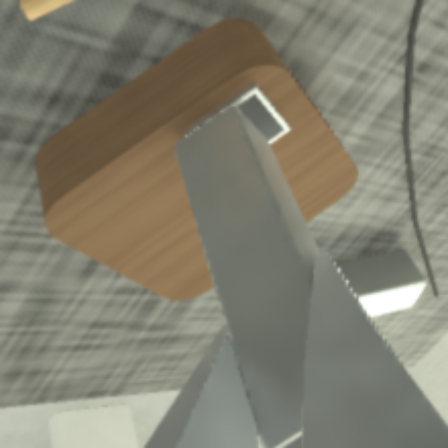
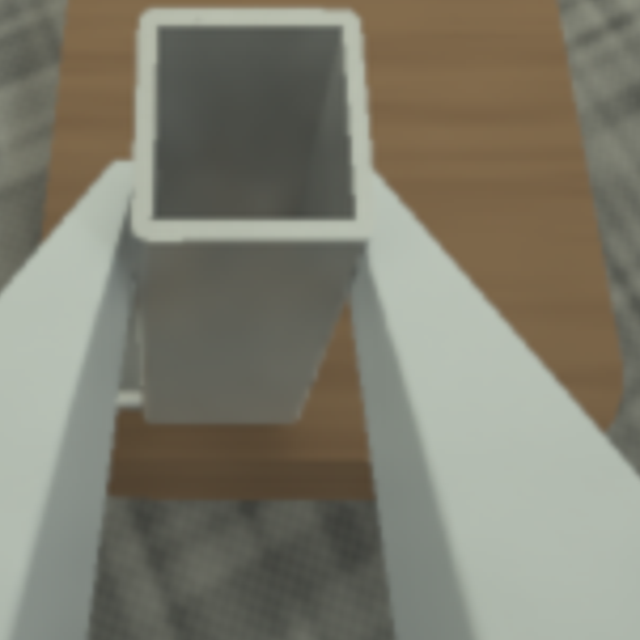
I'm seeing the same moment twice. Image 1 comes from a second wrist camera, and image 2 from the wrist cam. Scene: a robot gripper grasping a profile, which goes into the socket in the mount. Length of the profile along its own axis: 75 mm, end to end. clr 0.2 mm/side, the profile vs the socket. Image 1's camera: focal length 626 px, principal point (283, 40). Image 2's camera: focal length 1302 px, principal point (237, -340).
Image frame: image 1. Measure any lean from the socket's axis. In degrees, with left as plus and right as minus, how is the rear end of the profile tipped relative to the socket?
+3°

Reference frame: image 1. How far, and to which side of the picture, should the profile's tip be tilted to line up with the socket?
3° to the left

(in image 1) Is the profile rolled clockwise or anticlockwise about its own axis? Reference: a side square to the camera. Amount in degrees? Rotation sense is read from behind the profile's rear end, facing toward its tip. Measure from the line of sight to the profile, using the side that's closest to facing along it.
17 degrees anticlockwise

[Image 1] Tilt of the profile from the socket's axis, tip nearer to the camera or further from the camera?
Further

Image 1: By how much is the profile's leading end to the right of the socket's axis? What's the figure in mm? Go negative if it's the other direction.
-6

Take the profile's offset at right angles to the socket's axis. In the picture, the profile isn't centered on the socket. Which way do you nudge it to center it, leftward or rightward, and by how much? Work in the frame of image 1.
Rightward, 6 mm

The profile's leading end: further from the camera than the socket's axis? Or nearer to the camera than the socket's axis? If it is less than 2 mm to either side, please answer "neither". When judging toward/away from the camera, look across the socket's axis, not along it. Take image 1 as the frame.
Nearer

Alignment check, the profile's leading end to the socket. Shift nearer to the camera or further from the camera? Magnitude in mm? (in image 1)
3 mm further

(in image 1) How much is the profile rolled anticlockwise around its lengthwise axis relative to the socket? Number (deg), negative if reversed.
1
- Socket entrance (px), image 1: (240, 133)
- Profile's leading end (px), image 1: (222, 144)
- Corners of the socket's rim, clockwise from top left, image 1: (191, 136), (255, 93), (285, 130), (227, 170)
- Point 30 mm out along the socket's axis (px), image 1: (284, 218)
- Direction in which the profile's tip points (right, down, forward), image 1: [-0.34, -0.57, 0.75]
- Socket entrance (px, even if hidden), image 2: (184, 308)
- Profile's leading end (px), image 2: (221, 336)
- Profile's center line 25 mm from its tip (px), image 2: (229, 281)
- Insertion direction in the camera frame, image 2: [0.00, 0.69, 0.72]
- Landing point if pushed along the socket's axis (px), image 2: (222, 343)
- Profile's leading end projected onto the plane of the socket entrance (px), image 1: (218, 136)

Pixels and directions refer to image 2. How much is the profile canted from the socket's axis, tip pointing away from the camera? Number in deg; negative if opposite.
4

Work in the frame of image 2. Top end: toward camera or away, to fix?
away

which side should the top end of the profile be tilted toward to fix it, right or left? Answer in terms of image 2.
left
